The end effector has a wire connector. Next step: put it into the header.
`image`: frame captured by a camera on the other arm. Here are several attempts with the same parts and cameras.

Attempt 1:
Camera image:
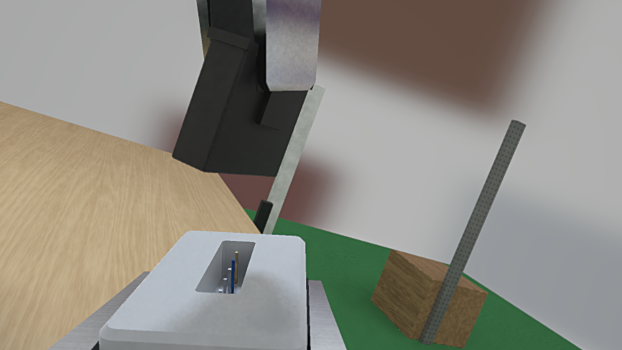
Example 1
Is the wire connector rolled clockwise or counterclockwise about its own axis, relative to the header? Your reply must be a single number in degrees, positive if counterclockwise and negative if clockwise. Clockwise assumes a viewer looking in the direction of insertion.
-23
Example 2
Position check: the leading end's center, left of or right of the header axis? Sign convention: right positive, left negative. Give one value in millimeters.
0
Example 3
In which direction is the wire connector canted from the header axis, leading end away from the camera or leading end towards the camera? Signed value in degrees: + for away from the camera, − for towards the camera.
-1
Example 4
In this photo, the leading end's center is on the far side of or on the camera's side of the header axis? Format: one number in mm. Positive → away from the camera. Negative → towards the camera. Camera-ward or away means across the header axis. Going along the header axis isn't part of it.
-3
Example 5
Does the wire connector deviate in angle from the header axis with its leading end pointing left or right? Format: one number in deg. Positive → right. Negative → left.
-18
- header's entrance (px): [229, 263]

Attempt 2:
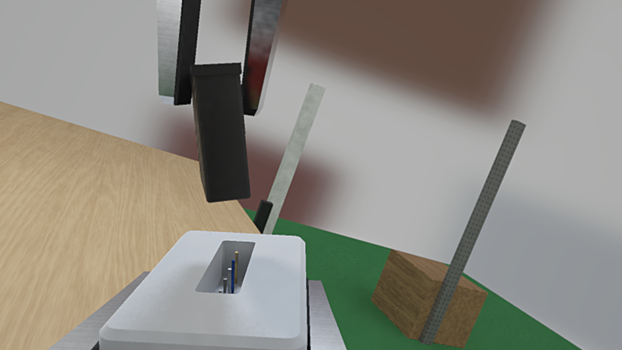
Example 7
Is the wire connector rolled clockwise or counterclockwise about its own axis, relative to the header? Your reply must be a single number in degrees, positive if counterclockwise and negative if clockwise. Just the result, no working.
15
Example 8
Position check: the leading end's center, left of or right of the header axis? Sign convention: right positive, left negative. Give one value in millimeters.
-2
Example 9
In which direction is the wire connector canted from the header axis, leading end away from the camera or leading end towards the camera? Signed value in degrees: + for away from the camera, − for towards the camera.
-2
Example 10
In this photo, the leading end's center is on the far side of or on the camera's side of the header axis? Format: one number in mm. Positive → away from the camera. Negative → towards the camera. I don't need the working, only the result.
-2
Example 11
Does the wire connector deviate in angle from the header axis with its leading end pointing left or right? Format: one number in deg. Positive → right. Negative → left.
7
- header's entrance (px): [229, 263]

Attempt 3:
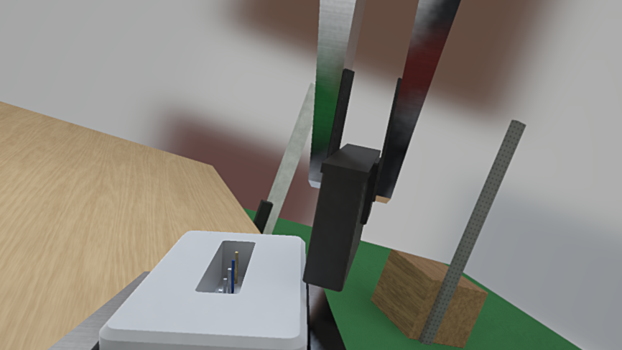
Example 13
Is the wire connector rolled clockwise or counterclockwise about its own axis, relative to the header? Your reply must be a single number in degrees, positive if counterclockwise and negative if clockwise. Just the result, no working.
-14
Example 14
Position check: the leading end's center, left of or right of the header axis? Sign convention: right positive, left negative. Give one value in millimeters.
25
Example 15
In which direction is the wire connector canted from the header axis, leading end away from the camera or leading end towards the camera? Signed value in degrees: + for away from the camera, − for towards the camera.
3
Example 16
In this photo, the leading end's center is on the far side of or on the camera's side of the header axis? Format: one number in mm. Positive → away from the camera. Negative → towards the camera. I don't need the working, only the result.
0
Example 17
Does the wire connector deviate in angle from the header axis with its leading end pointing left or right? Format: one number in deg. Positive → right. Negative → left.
-7
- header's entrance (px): [229, 263]

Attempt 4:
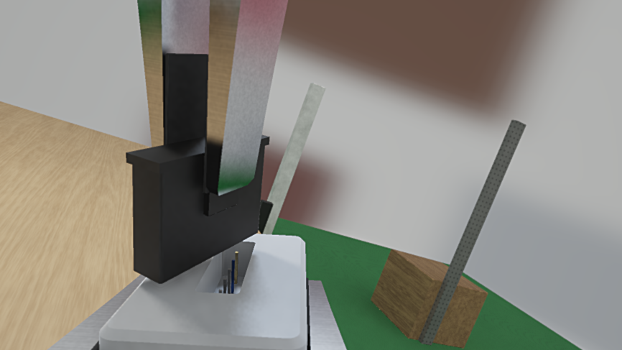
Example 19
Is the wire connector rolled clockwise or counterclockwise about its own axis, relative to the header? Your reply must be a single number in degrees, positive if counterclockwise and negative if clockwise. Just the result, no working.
-30
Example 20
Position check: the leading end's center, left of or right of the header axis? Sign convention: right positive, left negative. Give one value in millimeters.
-6
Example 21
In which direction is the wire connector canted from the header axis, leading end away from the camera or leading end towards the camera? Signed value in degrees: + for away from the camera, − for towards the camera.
8
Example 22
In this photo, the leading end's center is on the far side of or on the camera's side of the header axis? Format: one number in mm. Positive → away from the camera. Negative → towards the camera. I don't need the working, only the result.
0
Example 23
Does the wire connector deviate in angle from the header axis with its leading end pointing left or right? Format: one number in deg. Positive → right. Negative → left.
-1
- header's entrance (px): [229, 263]

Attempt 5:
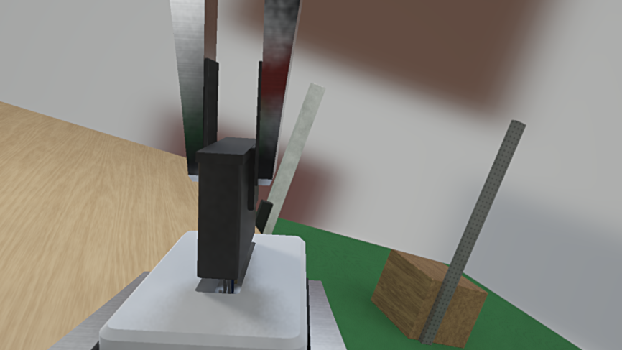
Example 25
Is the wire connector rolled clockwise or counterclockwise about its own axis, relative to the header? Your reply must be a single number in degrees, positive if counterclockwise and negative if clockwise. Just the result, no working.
0
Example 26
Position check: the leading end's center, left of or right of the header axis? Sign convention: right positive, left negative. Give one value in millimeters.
0
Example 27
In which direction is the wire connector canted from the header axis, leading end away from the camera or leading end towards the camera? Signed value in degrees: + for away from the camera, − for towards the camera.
0
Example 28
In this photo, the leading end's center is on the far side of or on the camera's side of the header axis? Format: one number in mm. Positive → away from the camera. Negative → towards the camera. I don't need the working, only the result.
0
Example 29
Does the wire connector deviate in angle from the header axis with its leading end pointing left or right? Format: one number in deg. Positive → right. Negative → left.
0
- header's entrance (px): [229, 263]

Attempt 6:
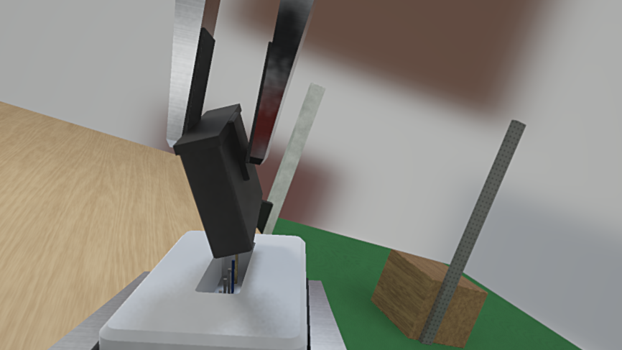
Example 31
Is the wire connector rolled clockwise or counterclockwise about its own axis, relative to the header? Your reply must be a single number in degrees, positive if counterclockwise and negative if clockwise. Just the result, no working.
0
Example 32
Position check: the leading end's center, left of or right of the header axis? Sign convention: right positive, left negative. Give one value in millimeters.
3
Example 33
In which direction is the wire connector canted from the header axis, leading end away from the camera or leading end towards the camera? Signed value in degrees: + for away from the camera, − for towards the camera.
7
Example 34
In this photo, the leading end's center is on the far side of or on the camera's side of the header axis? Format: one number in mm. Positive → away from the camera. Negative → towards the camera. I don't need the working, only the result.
4
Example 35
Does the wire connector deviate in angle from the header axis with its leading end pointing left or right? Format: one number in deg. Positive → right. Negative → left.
17
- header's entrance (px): [229, 263]

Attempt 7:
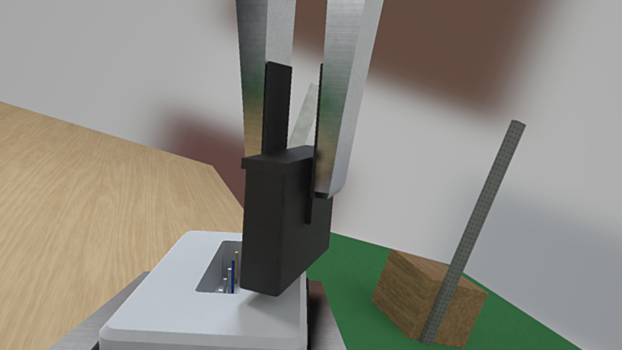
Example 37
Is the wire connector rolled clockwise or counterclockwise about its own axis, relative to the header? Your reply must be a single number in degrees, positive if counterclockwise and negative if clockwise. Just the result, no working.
-20
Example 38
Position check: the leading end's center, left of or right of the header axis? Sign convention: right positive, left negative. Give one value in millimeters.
14
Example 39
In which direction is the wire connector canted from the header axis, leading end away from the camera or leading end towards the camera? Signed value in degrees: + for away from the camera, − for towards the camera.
0
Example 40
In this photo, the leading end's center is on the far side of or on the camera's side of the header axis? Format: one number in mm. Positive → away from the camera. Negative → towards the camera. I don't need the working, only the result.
-7
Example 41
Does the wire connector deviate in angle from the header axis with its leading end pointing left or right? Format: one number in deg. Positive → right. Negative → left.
-1
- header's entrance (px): [229, 263]
